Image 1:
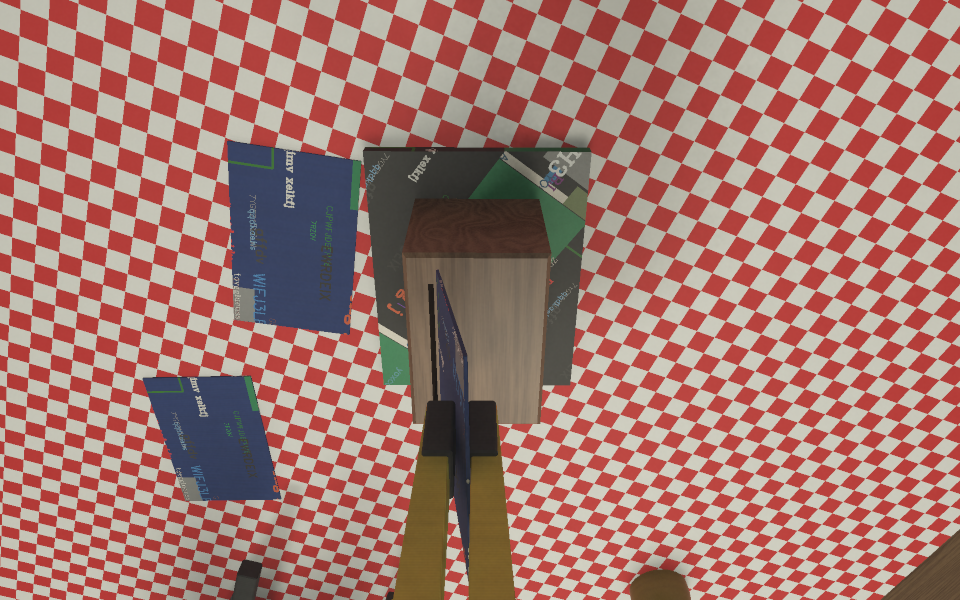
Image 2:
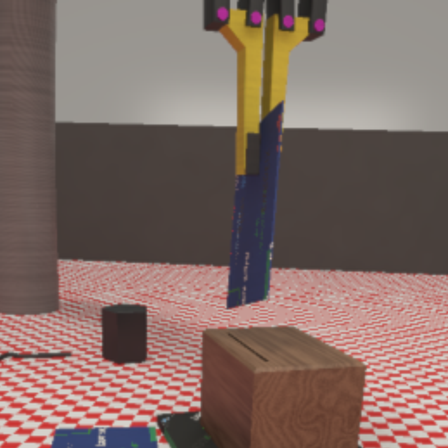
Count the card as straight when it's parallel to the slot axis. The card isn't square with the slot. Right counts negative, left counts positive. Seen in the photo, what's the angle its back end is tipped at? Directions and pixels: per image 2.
-2°
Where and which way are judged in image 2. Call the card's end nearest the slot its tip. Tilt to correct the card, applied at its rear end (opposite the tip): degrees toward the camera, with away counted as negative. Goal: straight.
17°
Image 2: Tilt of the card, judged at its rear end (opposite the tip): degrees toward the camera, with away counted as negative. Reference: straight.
-17°
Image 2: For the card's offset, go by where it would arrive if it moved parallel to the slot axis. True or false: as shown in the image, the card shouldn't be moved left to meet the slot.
True
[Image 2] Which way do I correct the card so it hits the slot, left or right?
right
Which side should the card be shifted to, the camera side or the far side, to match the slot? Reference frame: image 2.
The camera side, 13 mm.
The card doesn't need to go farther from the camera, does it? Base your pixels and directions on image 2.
No, it doesn't.
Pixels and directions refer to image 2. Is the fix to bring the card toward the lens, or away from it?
Toward the lens, 13 mm.
